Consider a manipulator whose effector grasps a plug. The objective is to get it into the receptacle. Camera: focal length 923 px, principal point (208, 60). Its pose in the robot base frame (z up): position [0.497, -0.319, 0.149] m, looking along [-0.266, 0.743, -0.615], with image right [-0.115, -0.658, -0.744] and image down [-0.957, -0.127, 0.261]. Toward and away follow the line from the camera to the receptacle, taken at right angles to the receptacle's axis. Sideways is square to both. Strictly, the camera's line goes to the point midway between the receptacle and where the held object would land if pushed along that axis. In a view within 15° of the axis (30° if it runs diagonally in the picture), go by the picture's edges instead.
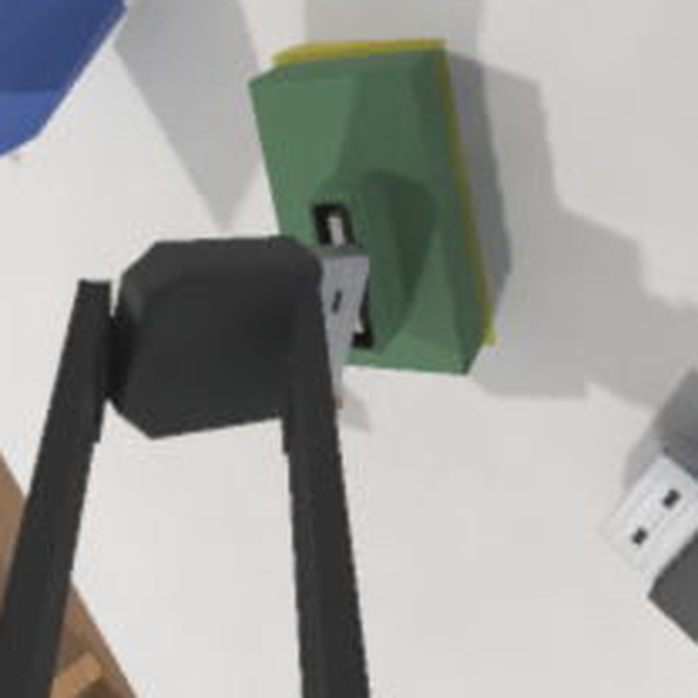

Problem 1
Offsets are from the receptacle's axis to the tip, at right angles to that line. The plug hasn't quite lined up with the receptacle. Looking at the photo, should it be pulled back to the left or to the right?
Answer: It should be pulled back to the left.
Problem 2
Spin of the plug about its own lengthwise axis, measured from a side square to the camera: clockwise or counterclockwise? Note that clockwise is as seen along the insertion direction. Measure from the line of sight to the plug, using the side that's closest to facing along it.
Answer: Clockwise
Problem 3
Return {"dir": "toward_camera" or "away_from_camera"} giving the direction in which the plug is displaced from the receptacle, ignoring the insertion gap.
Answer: {"dir": "away_from_camera"}
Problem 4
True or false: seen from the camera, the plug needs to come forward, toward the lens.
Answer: True
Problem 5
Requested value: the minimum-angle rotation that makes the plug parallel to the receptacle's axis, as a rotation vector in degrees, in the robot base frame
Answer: [31, -14, -6]
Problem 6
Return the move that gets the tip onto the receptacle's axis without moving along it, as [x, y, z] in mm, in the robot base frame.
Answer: [6.8, 1.0, 0.0]
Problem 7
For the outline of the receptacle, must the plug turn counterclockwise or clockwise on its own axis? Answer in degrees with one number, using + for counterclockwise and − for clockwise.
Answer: 19
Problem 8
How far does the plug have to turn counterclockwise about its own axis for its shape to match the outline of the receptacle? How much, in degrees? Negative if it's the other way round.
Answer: 19
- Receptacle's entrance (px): (343, 276)
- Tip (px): (343, 320)
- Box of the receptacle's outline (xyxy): [311, 203, 376, 349]
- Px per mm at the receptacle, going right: 5.5
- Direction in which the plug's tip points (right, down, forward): [0.87, 0.05, 0.49]
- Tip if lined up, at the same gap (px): (336, 285)
